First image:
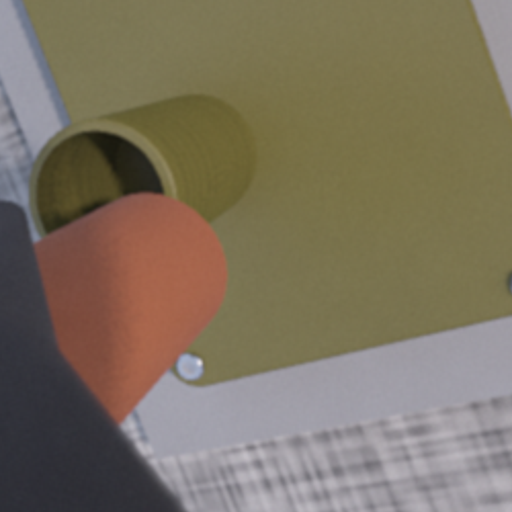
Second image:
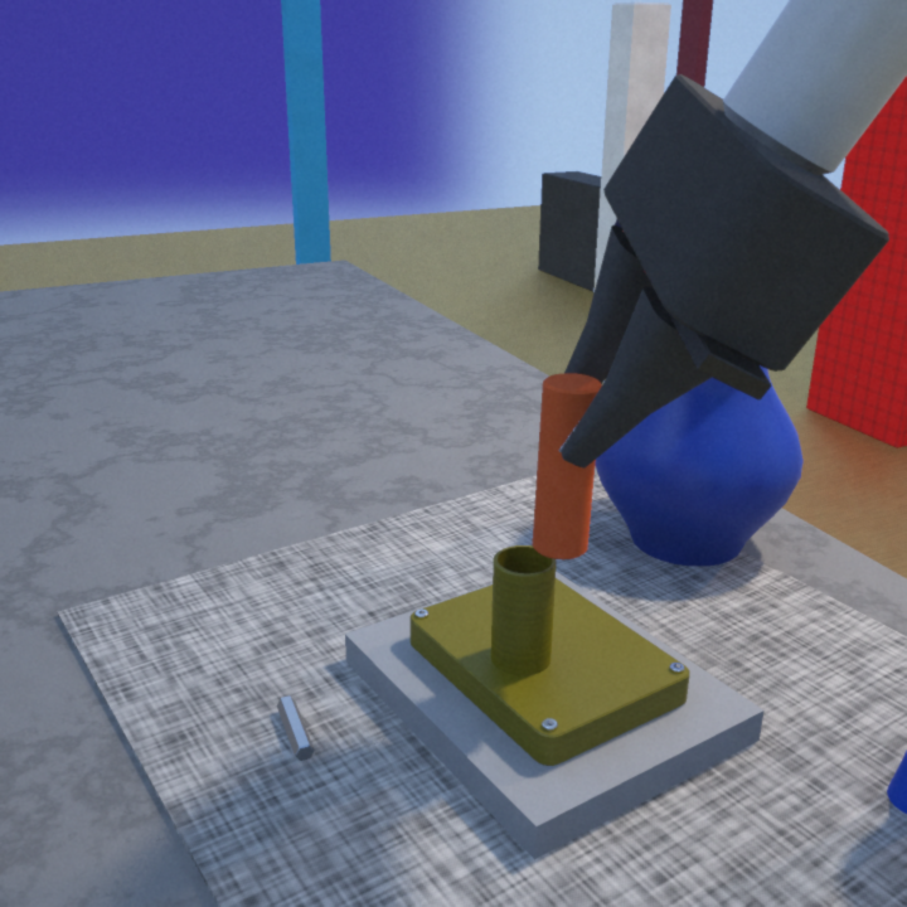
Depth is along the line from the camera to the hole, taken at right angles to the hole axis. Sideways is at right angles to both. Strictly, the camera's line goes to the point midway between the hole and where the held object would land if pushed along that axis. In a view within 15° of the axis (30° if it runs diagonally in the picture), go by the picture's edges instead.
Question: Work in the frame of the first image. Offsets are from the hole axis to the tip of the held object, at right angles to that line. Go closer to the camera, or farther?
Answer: Farther.

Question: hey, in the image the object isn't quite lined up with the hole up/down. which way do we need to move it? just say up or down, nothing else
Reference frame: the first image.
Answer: up

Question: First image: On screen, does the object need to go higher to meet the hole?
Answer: Yes

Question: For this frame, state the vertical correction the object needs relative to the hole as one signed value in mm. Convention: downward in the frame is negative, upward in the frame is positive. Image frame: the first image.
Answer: +12 mm
